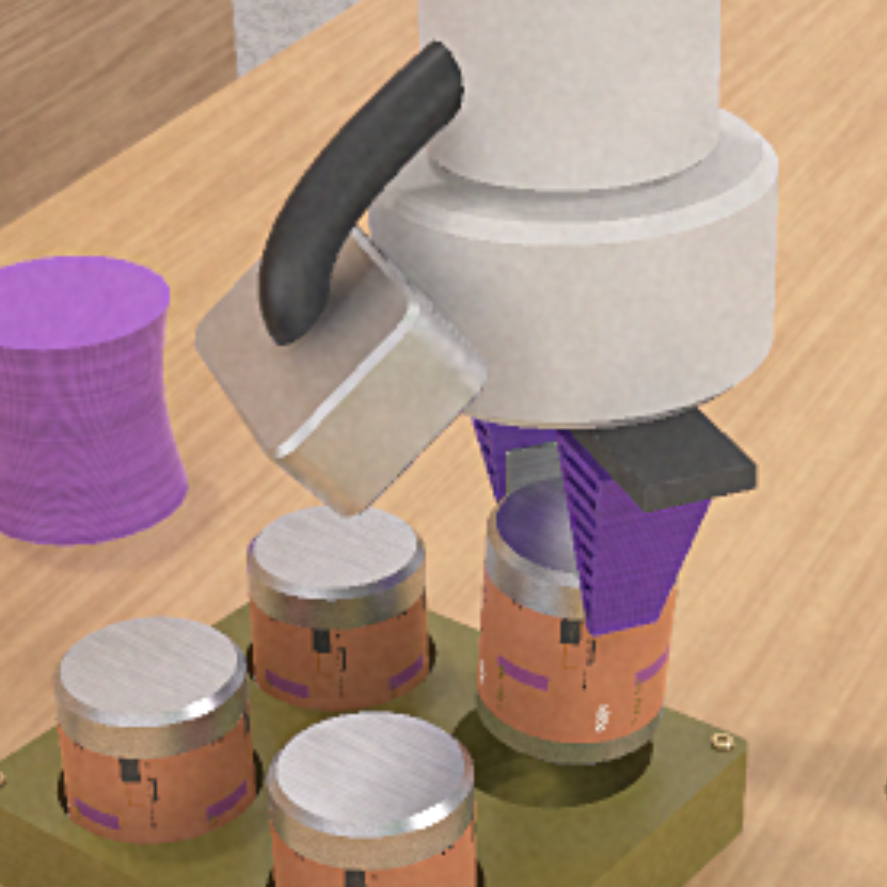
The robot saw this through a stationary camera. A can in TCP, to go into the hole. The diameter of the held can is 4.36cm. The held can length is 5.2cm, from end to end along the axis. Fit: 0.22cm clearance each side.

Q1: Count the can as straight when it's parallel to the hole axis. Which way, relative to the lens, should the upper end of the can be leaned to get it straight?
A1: Away from the lens
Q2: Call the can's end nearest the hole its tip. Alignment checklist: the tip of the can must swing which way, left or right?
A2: right
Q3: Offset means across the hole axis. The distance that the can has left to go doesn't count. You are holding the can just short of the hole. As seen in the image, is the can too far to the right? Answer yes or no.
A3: Yes
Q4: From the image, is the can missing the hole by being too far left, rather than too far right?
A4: No
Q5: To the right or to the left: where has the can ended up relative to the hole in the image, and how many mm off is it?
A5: To the right, 4.1 mm
